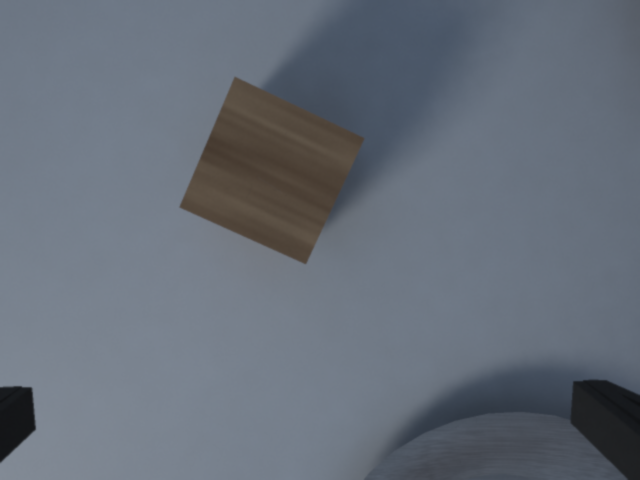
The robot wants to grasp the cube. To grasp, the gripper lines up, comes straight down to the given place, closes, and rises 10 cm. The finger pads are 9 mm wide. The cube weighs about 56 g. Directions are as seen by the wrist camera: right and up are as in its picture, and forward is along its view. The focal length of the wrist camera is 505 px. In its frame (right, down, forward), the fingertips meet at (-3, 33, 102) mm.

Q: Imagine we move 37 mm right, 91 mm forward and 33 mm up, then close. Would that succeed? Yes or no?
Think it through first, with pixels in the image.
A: Open fingertips: (266, 241) and (549, 239)
Their height above the table: 21 mm
Way in: a finger hits the cube at (258, 239).
Answer: No
